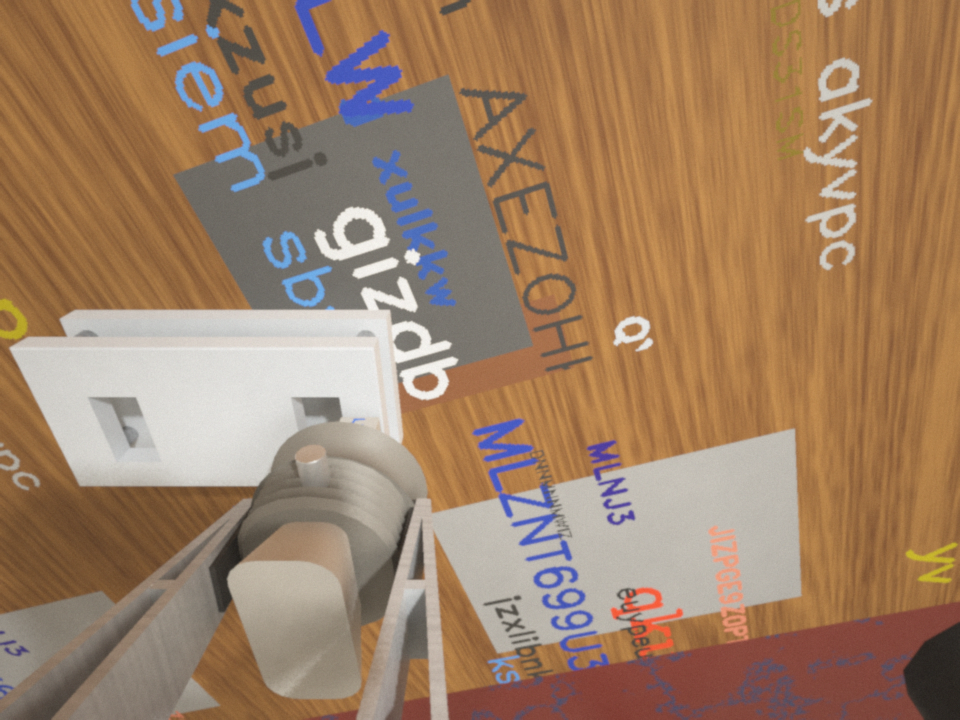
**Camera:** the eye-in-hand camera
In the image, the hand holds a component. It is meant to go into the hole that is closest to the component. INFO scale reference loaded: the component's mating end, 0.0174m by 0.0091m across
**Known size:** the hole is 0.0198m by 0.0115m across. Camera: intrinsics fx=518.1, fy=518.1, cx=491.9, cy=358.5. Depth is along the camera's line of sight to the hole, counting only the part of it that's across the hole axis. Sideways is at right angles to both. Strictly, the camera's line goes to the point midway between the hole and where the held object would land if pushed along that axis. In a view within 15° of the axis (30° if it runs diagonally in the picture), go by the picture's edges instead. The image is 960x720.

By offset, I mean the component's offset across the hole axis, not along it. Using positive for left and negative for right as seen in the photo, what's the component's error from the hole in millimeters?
-11.0 mm

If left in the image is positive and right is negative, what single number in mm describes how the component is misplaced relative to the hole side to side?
-11.0 mm
